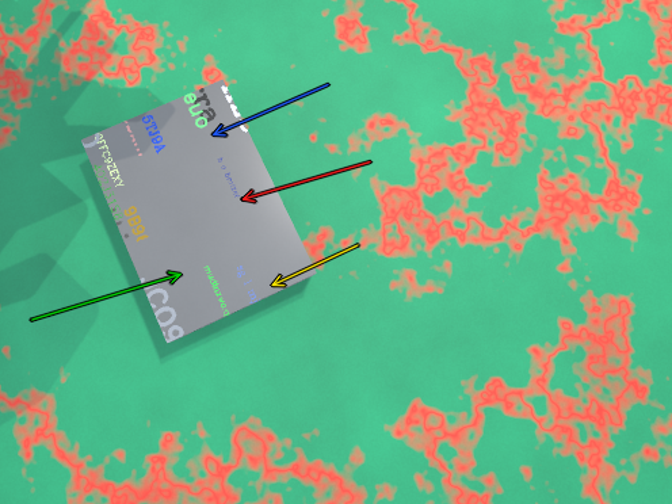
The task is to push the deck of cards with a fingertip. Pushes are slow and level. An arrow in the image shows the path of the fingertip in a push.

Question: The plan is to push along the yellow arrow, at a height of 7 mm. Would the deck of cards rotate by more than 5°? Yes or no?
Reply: Yes
